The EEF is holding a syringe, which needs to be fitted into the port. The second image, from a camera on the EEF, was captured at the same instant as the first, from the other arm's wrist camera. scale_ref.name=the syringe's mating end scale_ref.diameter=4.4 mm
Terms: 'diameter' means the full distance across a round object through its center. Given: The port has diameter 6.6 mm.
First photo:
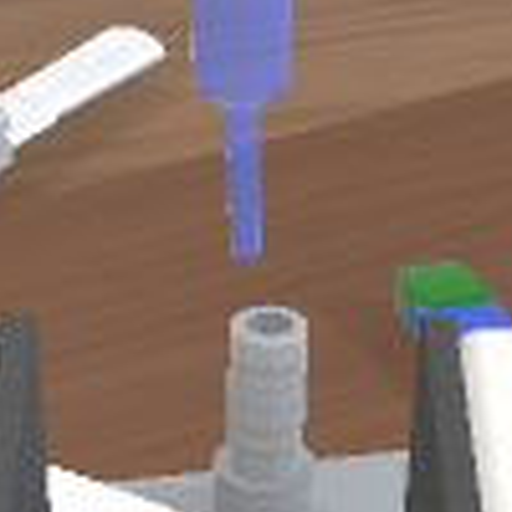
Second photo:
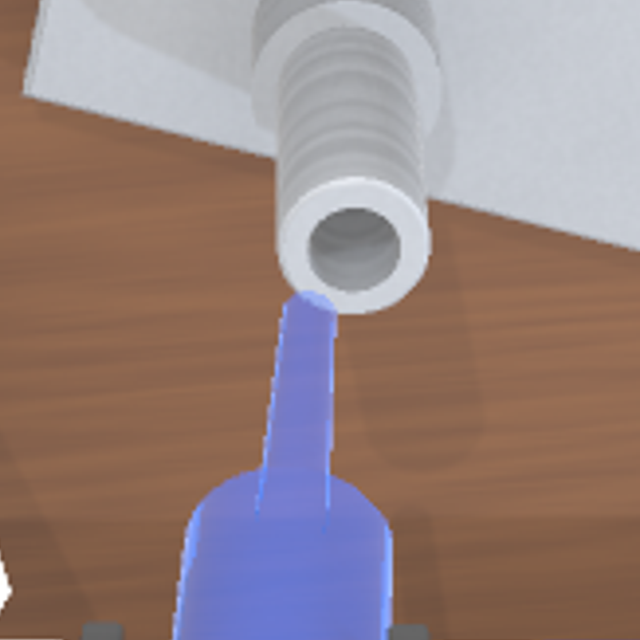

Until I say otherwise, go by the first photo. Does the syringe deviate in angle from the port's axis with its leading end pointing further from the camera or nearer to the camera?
Further
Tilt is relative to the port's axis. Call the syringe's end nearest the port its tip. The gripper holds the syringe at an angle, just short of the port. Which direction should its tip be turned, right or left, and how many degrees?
Left, 2 degrees
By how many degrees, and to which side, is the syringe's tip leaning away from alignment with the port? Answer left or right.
2 degrees, right
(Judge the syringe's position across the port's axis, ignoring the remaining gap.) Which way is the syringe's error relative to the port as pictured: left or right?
Left
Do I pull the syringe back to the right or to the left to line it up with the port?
right
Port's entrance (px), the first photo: (269, 323)
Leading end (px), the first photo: (244, 252)
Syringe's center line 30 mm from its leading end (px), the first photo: (240, 40)
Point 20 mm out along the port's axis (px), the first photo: (273, 188)
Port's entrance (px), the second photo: (354, 250)
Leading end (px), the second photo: (309, 314)
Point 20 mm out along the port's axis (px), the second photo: (362, 415)
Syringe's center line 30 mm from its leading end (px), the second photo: (284, 609)
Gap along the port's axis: 10.7 mm
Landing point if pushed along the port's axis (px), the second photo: (307, 230)
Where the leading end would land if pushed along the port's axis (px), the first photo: (242, 323)
